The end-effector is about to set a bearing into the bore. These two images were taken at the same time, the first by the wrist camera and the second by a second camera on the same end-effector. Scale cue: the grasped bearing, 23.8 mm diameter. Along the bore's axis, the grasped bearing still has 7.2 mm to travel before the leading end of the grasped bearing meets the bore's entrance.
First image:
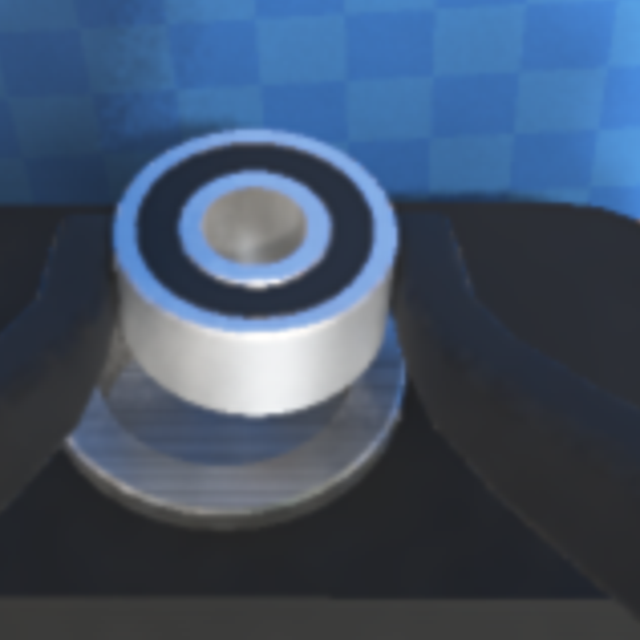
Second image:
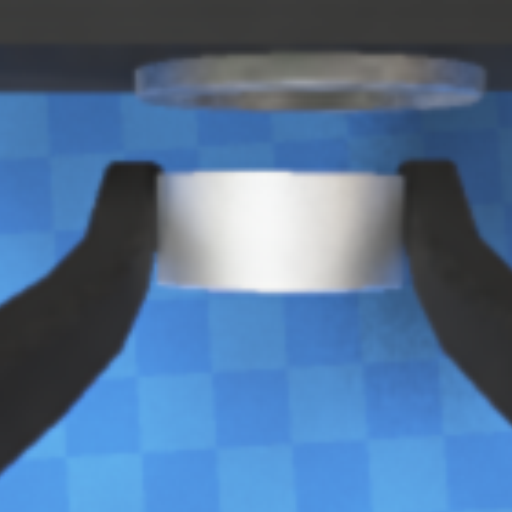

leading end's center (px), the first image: [253, 304]
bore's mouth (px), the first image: [224, 355]
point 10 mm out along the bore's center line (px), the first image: [222, 285]
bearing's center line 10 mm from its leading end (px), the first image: [254, 228]
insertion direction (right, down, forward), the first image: [0.02, 0.69, 0.72]
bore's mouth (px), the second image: [308, 101]
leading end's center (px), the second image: [280, 176]
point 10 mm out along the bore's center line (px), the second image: [308, 204]
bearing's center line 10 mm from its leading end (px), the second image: [280, 279]
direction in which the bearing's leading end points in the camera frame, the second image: [0.01, -1.00, 0.05]
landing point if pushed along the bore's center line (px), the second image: [280, 101]
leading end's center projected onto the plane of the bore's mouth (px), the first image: [253, 353]
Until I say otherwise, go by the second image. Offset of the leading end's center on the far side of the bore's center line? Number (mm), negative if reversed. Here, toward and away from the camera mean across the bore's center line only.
0.2
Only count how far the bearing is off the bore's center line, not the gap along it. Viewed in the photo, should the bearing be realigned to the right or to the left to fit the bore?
Right
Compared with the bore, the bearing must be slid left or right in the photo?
Right
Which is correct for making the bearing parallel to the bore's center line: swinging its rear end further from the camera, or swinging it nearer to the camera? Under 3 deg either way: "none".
none
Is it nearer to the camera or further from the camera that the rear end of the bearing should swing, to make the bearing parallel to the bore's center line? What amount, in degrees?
0 deg
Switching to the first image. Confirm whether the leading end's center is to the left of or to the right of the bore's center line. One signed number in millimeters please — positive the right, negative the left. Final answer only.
2.7
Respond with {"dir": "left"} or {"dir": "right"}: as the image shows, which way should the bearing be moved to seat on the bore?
{"dir": "left"}
